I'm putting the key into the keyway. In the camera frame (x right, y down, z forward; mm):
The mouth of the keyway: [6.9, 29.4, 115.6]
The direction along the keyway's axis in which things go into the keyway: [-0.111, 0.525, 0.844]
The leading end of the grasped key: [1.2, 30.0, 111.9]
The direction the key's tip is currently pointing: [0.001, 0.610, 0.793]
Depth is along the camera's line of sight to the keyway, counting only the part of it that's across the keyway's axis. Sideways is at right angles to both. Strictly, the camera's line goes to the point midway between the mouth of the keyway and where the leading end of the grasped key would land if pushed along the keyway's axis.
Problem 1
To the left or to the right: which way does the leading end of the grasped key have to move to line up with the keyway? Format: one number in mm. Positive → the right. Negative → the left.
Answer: 4.3
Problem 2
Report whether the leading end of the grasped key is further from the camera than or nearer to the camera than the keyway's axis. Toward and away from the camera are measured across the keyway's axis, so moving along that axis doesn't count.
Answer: nearer
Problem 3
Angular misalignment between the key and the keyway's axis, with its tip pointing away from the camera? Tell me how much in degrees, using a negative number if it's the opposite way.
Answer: -2.4
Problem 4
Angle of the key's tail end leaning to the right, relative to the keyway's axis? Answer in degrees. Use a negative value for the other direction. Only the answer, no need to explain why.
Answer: -8.2
